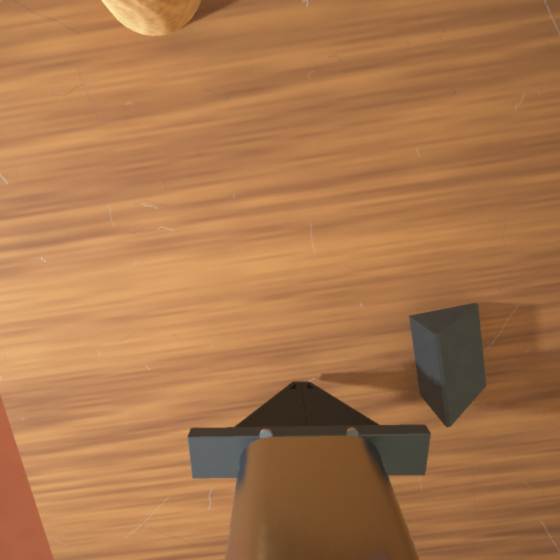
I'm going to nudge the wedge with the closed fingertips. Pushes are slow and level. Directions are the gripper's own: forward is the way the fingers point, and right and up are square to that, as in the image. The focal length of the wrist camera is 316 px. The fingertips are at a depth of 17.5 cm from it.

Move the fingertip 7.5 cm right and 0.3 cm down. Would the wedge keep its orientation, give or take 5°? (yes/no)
no
